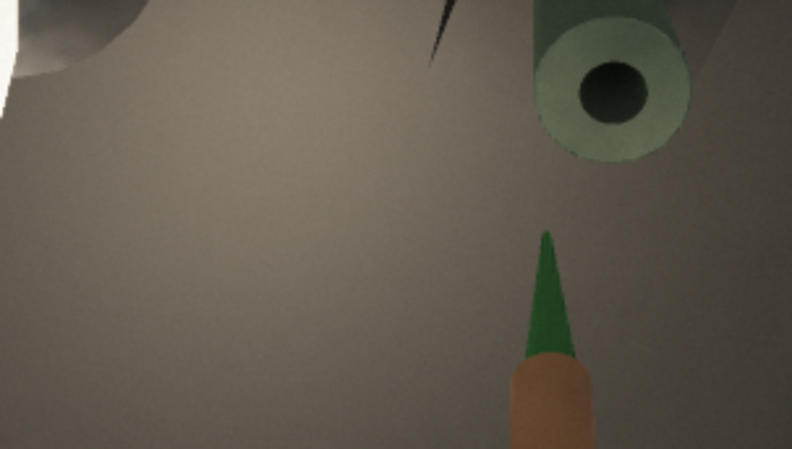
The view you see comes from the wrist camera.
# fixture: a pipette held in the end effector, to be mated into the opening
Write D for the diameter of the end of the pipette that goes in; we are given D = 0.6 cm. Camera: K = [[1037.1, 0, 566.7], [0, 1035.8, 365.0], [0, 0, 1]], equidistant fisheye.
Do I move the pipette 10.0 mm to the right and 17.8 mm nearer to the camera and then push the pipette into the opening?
Yes. It's already straight, so go ahead.
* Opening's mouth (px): (613, 93)
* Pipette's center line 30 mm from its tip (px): (550, 378)
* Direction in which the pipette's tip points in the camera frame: [-0.03, -0.60, 0.80]
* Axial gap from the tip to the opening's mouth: 2.5 mm
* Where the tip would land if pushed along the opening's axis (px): (546, 225)
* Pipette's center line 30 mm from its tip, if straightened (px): (550, 378)
